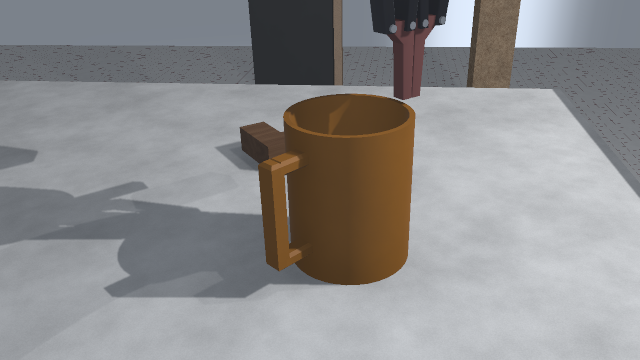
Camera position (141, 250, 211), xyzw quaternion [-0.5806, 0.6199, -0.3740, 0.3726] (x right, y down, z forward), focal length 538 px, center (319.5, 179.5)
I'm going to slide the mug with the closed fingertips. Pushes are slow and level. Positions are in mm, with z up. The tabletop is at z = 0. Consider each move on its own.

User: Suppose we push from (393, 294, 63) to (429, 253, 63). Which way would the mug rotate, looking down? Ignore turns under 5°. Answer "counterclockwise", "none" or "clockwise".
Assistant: none

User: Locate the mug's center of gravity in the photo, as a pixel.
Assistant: (342, 198)

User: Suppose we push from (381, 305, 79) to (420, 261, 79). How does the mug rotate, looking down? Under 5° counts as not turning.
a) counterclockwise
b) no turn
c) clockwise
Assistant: b
